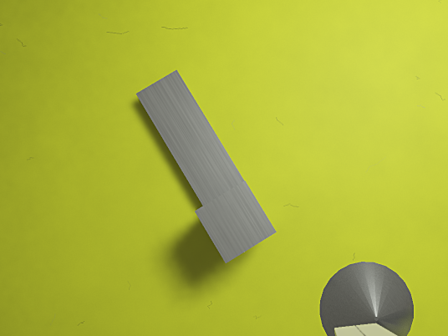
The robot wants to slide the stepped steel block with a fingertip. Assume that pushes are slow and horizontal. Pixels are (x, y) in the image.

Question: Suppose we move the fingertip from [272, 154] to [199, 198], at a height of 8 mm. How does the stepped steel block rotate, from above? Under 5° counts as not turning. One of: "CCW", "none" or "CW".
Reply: CCW
